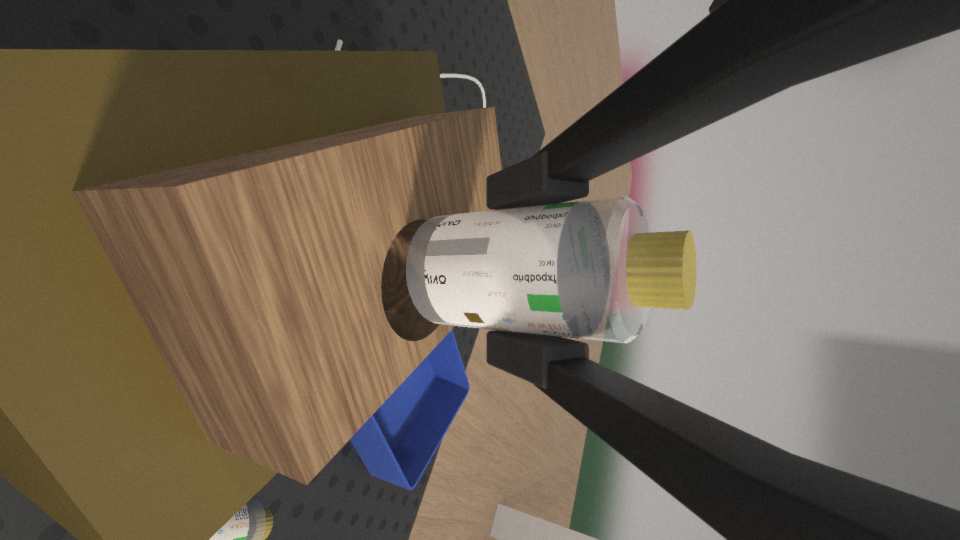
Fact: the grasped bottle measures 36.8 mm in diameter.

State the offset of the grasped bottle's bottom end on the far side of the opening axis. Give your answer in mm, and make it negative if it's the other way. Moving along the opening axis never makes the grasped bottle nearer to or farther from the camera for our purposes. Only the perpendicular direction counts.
5.1
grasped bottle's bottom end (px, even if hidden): [441, 270]
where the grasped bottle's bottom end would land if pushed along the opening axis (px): [431, 269]
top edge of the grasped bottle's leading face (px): [443, 222]
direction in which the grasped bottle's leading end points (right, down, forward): [-0.81, 0.00, 0.59]
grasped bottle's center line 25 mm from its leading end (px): [502, 270]
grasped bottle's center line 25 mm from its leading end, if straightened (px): [507, 275]
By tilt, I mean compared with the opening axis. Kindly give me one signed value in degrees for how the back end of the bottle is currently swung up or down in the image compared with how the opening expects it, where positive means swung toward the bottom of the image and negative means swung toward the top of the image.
-3.3°
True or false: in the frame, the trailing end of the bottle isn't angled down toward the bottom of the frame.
True
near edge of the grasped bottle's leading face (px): [406, 266]
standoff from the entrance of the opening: 3.9 mm
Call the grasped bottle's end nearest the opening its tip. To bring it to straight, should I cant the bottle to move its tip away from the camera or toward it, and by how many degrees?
Tip toward the camera, 9.1°
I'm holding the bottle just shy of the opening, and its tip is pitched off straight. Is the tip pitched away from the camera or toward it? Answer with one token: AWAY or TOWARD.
AWAY
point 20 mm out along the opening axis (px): [474, 285]
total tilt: 9.7 degrees
